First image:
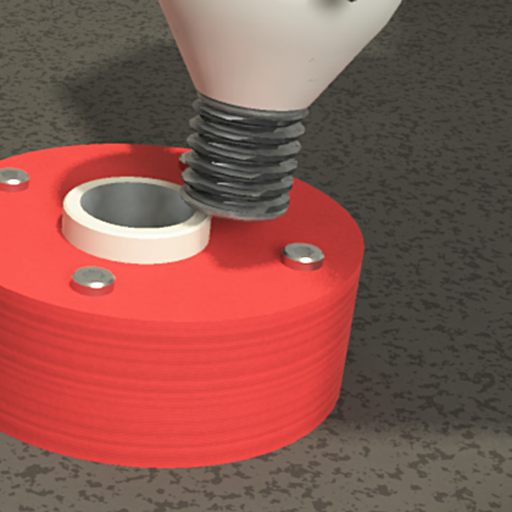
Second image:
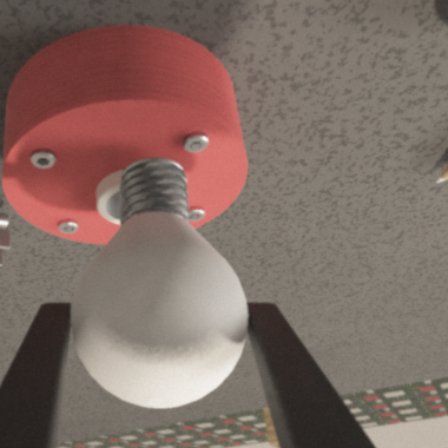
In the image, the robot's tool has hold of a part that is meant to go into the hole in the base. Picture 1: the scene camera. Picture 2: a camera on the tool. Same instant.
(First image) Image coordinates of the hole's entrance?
(137, 204)
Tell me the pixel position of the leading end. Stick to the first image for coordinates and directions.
(232, 203)
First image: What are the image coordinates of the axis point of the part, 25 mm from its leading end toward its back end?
(262, 38)
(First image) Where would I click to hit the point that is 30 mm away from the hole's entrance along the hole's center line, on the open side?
(154, 7)
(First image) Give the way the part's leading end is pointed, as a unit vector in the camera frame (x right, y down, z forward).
[-0.11, 0.89, 0.43]
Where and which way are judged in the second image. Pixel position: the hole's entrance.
(137, 205)
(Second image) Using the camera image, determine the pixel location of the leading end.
(153, 177)
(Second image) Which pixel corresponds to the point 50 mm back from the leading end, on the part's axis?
(160, 366)
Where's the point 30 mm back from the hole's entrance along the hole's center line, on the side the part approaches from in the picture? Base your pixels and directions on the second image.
(145, 307)
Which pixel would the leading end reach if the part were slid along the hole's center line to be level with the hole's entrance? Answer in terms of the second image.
(152, 174)
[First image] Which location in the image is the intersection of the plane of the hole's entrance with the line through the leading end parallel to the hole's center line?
(232, 209)
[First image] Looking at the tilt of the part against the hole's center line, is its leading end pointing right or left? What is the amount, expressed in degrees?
left, 3.5°
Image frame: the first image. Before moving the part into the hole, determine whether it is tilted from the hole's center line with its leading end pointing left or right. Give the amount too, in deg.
left, 3.5°
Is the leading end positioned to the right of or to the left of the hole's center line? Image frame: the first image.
right
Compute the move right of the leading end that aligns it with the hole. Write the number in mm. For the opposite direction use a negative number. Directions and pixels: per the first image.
-14.2
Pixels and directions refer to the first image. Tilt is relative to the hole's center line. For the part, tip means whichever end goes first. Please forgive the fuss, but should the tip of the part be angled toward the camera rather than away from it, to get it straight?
No
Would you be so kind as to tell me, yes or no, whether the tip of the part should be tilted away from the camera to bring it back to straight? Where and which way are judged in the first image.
Yes
